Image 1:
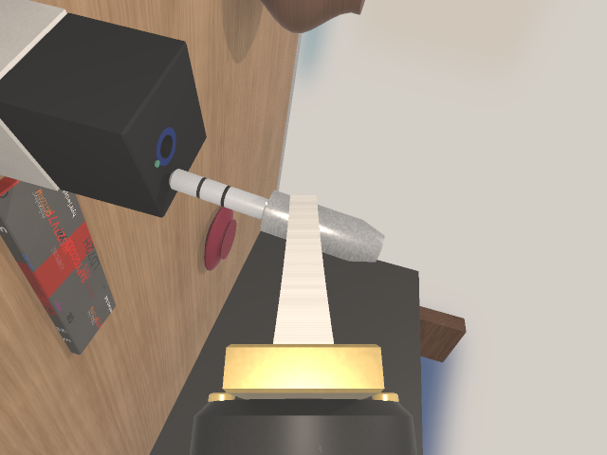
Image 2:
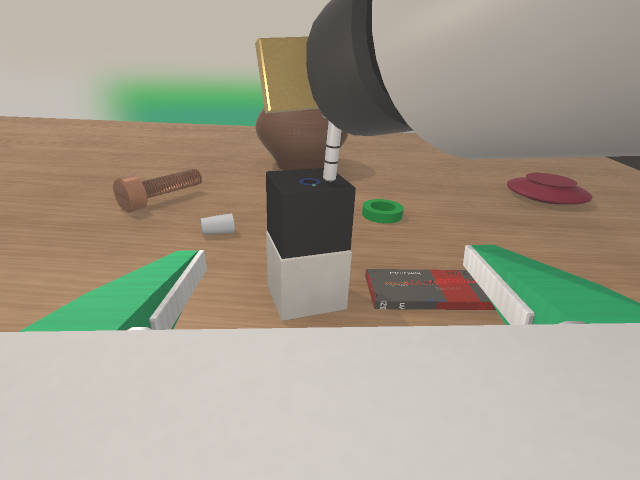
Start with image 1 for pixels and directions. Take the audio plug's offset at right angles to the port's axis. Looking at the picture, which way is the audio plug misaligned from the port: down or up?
Down
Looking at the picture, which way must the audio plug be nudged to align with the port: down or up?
Up
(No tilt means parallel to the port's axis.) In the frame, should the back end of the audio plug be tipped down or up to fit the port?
up
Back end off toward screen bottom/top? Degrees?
Toward screen bottom, 4°
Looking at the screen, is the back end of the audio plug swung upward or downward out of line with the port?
downward
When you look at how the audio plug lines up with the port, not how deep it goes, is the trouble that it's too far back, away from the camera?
Yes
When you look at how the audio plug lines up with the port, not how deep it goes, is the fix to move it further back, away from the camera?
No
